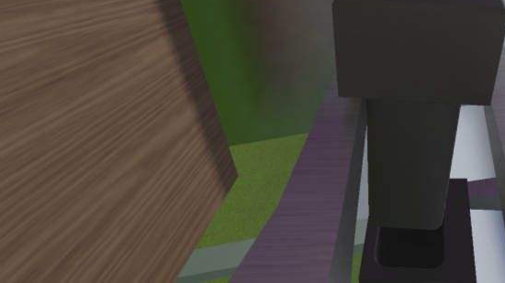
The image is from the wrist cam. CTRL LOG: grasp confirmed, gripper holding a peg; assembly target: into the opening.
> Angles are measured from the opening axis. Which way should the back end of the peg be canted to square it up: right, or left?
It should be canted left.
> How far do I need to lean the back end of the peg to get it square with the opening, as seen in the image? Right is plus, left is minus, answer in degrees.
-5°
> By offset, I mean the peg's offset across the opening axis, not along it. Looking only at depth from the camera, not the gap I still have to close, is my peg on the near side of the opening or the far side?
It's on the near side.
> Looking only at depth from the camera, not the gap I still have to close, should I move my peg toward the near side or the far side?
Toward the far side.
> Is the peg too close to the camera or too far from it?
Too close
